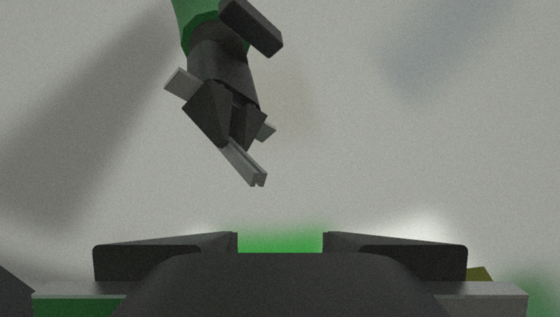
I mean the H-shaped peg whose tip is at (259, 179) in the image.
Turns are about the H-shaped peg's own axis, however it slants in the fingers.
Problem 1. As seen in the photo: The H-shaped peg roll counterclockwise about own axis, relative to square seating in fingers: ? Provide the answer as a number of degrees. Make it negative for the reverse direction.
19

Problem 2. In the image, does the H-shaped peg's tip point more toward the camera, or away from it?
Toward
